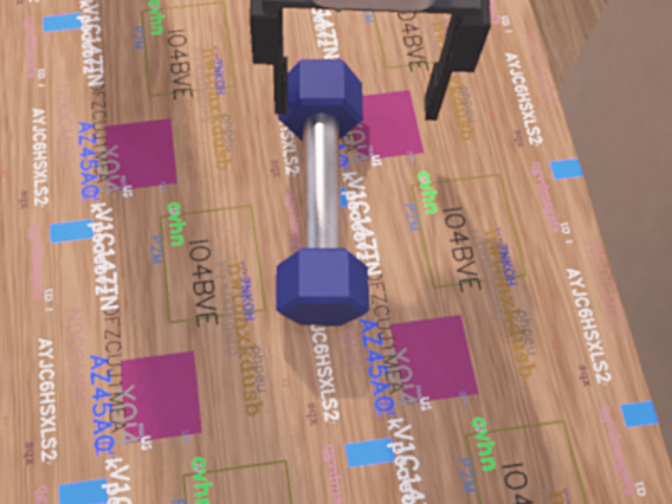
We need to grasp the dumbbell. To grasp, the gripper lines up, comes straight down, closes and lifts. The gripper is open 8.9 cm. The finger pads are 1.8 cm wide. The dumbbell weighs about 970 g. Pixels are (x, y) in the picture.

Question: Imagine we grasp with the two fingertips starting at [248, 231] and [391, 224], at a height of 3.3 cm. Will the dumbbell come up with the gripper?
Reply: No.
